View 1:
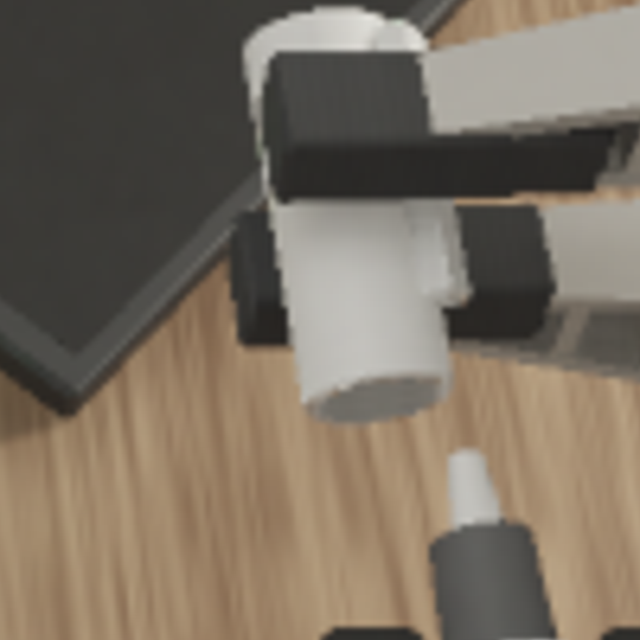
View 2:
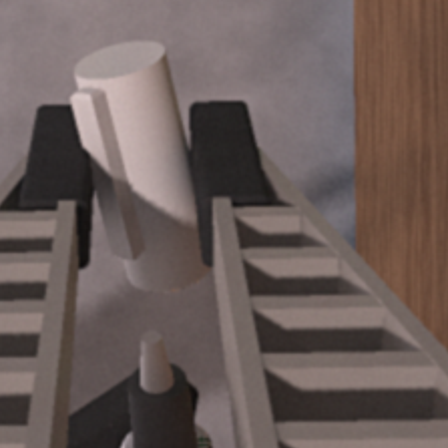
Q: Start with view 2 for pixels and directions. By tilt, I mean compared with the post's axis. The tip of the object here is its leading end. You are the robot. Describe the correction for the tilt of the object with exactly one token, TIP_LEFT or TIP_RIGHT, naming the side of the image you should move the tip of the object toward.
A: TIP_LEFT
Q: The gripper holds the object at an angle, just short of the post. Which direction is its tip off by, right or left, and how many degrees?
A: Right, 6 degrees
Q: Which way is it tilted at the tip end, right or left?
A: right
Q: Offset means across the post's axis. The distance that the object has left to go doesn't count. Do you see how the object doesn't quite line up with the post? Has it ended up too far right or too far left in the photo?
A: It's ended up too far right.
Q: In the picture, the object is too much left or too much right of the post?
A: Too much right
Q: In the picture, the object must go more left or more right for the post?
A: More left
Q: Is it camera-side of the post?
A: No.
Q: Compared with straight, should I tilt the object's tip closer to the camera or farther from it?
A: Farther from the camera.
